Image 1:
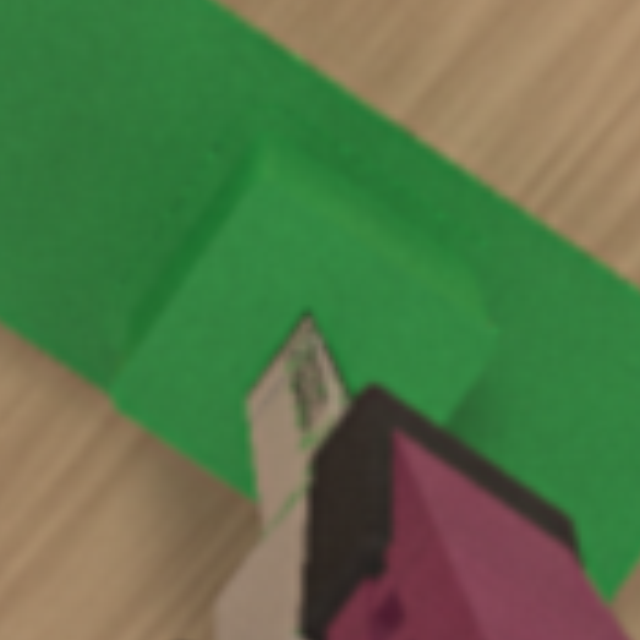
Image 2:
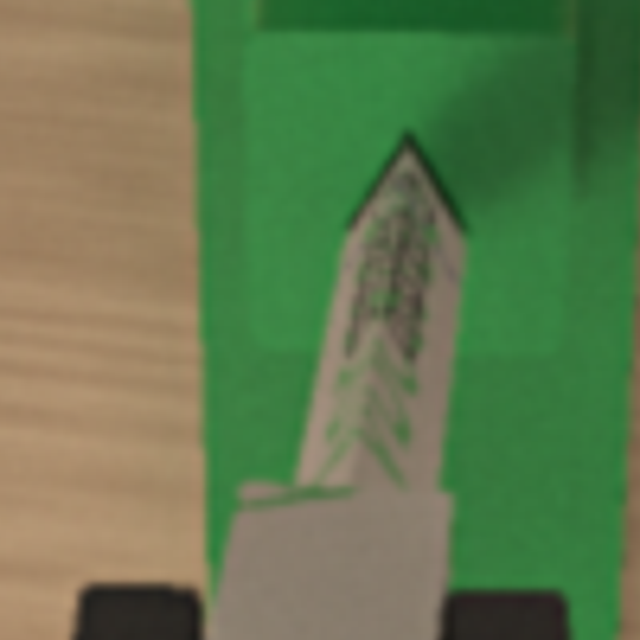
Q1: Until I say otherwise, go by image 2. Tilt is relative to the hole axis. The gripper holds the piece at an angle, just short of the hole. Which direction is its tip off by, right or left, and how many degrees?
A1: Right, 1.8 degrees

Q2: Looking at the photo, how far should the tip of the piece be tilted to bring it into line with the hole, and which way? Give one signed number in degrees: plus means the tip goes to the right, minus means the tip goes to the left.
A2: -1.8°

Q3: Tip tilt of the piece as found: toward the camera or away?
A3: As found, the tip is tilted 1.6° away from the camera.

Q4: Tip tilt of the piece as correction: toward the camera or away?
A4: As correction, the tip should be tilted 1.6° toward the camera.
